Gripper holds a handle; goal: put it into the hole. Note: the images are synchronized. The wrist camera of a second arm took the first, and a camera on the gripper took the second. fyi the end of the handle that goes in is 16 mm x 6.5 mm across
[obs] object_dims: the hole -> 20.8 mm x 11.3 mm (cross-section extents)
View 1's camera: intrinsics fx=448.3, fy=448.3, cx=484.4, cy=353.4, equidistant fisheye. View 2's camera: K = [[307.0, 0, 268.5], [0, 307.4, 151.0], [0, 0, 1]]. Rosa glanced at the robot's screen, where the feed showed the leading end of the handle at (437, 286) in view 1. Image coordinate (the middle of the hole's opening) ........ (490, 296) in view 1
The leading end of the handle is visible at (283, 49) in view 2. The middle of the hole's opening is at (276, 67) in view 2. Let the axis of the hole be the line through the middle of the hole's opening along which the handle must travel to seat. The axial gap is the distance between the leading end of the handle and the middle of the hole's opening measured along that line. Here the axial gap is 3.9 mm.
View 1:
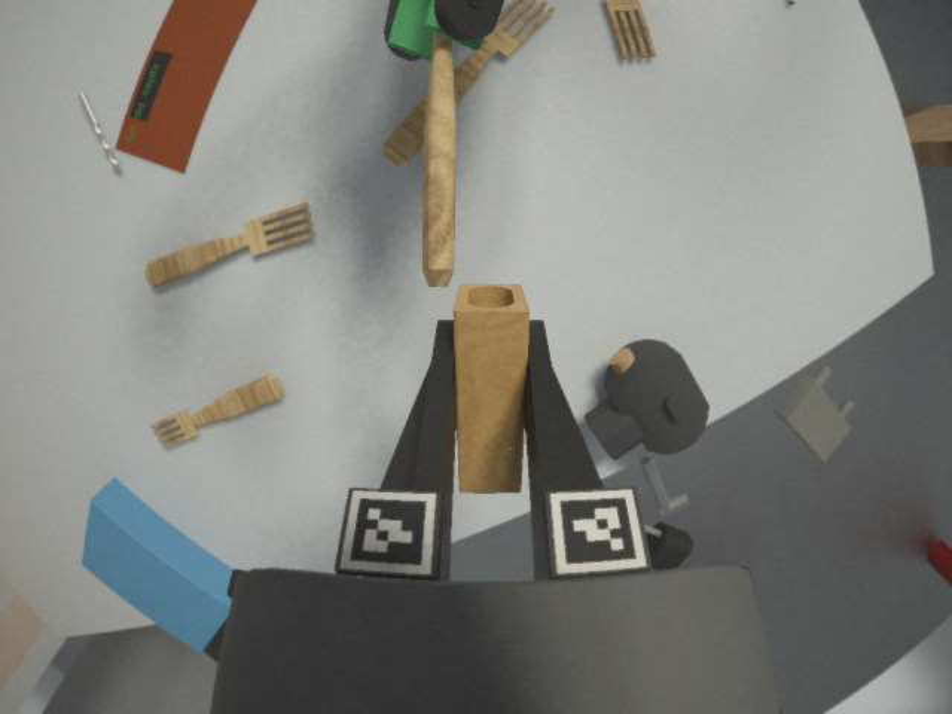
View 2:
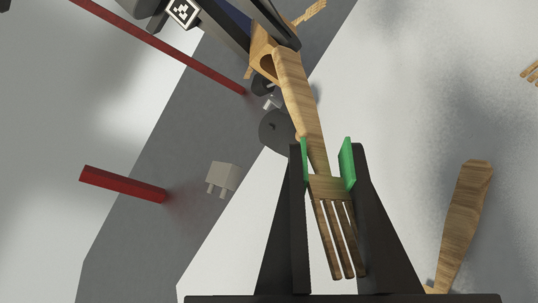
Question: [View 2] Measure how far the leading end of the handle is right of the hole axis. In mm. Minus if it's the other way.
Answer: 4.8
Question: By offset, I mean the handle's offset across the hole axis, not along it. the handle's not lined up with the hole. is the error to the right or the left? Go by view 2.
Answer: to the right
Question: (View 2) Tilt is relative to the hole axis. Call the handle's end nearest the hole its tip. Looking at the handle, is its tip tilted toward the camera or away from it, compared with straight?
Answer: toward
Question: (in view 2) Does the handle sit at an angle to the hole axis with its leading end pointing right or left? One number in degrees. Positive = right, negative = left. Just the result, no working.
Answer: -9
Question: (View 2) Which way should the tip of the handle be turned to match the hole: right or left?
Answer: Right
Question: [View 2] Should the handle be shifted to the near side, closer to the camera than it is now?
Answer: No
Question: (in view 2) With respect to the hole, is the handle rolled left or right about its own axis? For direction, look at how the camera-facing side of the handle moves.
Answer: Left
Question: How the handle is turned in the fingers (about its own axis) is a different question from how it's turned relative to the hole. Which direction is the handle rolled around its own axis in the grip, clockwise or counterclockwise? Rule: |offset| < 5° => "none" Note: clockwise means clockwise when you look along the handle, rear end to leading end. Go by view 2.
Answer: Clockwise
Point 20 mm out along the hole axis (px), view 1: (491, 216)
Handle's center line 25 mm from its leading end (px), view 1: (438, 182)
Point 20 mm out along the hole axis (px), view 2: (277, 89)
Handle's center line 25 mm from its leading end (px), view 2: (294, 83)
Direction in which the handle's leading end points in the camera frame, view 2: [-0.18, -0.82, 0.54]
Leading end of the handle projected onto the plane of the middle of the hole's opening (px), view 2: (283, 46)
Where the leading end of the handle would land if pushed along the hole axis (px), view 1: (438, 302)
